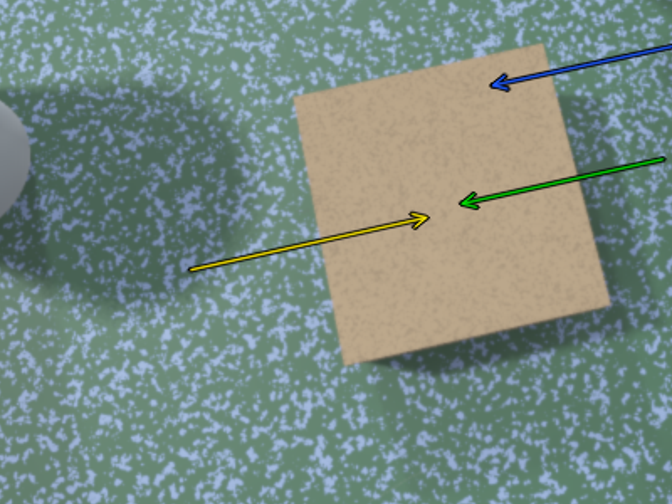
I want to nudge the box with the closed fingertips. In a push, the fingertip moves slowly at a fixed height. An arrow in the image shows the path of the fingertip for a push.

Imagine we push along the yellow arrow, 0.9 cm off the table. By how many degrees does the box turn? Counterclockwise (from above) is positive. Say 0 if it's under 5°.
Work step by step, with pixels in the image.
The push goes from [190, 269] to [426, 217].
In the image, it goes mostly right.
The center of mass is at [450, 211]. Projected to the push's height, it's at [451, 216].
The push's line passes through the center of mass.
Pushing right, through the center of mass, slides it with almost no turn.
Answer: 0
